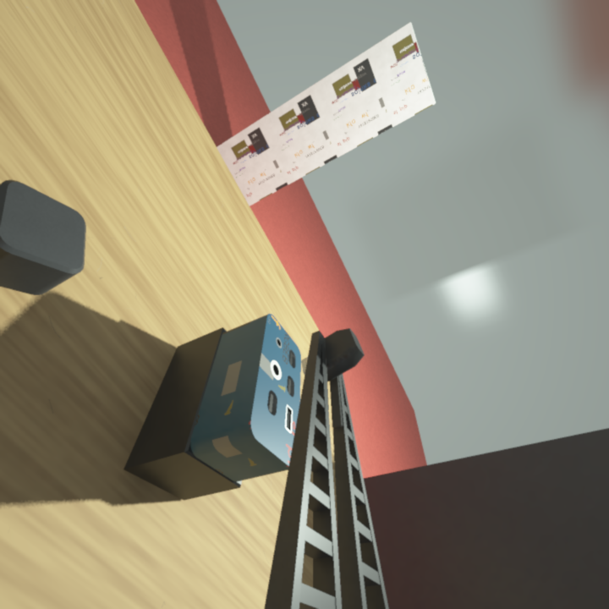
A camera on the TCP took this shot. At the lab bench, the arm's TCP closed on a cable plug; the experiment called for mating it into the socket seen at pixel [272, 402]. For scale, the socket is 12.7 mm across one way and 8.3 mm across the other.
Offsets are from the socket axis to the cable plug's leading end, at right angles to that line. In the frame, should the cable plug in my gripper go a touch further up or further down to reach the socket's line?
down

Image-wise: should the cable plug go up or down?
Down

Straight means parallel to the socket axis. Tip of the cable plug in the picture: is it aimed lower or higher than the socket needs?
lower

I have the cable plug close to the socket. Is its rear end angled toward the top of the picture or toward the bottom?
Top

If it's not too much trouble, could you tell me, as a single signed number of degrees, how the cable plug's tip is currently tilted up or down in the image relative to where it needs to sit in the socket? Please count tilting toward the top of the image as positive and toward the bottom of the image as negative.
-11°
